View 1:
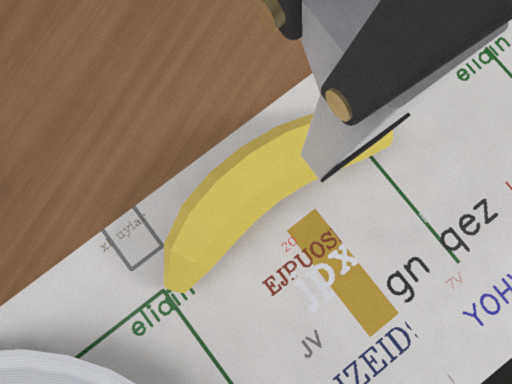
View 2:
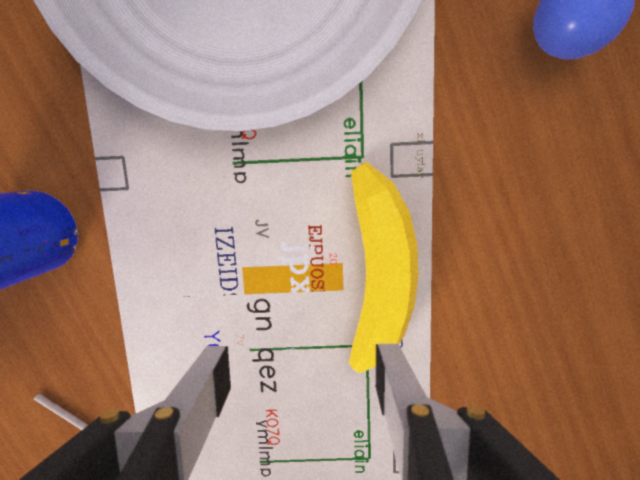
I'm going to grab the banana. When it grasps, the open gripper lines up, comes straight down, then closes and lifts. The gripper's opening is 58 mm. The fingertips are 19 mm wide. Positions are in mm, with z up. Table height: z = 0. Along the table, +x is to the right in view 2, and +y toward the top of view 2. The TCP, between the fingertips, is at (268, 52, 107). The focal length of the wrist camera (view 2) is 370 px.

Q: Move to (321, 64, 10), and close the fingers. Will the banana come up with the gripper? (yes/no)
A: yes
